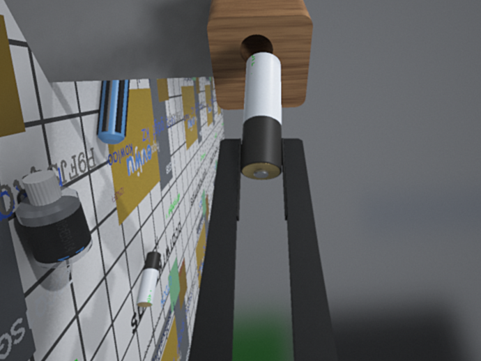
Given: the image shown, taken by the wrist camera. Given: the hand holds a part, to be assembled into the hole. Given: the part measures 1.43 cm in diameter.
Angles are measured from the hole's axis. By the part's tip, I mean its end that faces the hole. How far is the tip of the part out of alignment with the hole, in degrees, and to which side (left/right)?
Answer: 6 degrees, right
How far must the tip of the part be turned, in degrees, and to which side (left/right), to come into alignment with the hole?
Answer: 6 degrees, left
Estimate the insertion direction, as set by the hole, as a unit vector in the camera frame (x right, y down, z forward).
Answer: [-0.07, -0.69, 0.72]
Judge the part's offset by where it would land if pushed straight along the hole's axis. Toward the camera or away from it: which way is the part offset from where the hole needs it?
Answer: Away
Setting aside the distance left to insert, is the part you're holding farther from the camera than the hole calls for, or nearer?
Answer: Farther
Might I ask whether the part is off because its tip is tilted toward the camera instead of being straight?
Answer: Yes
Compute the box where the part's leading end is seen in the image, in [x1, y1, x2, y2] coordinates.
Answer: [246, 51, 280, 76]
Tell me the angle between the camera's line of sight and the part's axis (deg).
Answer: 45°
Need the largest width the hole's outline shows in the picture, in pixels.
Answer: 34 px
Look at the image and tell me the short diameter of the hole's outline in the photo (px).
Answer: 31 px
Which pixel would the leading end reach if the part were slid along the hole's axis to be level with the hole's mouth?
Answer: [262, 54]
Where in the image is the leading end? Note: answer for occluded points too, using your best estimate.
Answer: [263, 64]
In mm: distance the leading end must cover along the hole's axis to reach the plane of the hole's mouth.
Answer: 9.4 mm
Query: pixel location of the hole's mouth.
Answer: [256, 50]
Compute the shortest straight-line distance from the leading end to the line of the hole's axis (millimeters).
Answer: 3.0 mm
